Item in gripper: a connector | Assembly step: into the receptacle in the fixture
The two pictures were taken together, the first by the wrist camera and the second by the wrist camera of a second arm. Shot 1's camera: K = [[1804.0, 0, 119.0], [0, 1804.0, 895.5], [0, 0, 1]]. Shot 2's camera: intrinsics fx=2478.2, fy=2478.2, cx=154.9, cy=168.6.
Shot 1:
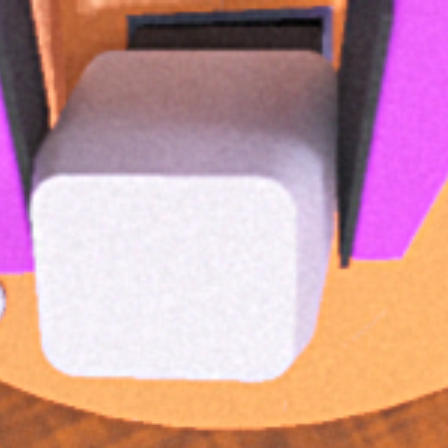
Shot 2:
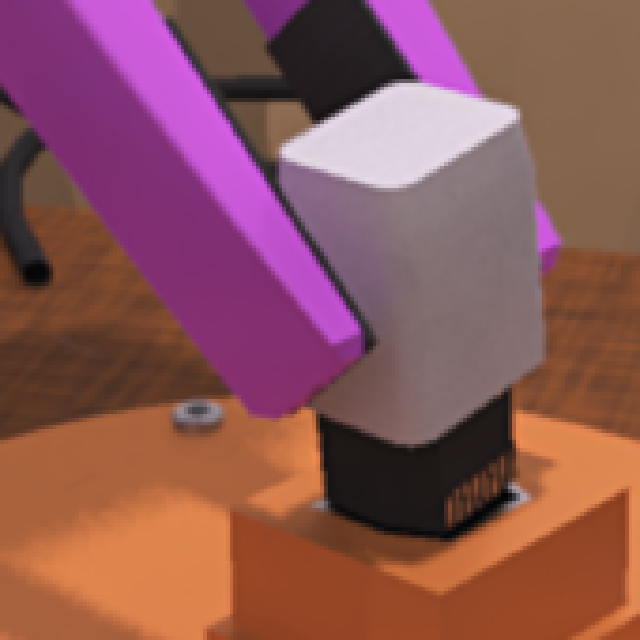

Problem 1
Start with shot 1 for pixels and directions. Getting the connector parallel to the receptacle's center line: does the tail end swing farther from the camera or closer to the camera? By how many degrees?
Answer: Closer, 2°

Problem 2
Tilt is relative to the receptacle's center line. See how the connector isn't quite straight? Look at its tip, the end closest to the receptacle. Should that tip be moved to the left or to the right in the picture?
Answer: Left

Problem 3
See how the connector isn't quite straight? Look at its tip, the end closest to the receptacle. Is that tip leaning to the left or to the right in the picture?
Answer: Right

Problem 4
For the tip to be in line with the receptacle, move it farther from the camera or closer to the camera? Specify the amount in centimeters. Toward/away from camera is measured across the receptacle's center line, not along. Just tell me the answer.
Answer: Farther, 0.01 cm
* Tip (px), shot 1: (229, 106)
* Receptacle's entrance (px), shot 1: (230, 102)
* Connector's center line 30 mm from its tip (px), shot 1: (182, 231)
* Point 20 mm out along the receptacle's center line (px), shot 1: (235, 172)
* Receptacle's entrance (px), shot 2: (429, 497)
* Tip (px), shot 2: (428, 485)
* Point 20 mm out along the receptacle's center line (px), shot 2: (428, 314)
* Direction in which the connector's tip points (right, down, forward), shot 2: [0.12, 0.89, 0.43]
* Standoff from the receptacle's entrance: 0.14 cm
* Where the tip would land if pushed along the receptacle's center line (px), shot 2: (428, 497)
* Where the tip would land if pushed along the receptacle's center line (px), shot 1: (229, 102)
